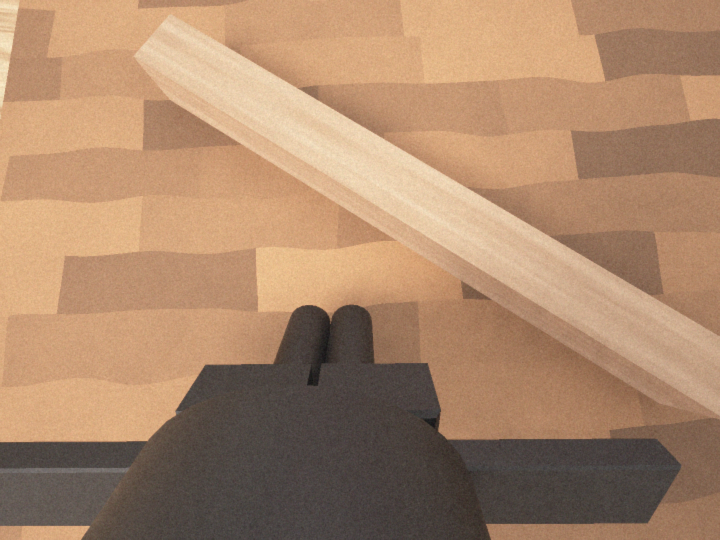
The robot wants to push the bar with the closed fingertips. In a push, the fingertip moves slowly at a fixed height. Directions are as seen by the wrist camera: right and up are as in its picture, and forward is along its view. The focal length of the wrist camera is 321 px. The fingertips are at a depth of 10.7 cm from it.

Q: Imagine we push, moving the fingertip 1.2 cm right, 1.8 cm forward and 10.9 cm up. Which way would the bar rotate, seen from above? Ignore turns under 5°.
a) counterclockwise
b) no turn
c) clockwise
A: c

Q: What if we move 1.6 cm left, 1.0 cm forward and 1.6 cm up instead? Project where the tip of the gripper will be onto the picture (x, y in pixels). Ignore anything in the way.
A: (289, 281)

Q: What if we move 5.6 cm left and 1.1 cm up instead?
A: (164, 295)

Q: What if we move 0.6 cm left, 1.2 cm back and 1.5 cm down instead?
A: (307, 389)

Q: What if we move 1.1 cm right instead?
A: (364, 328)

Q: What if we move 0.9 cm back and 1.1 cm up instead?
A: (329, 298)
